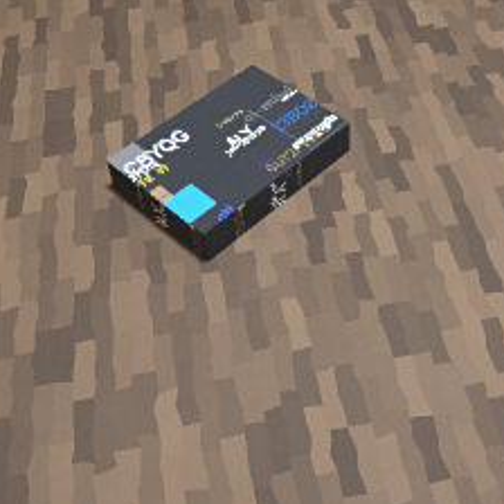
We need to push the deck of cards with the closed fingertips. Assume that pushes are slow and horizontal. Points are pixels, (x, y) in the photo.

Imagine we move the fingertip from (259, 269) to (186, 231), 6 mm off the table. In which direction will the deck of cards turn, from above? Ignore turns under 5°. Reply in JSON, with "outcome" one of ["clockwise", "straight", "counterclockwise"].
{"outcome": "clockwise"}
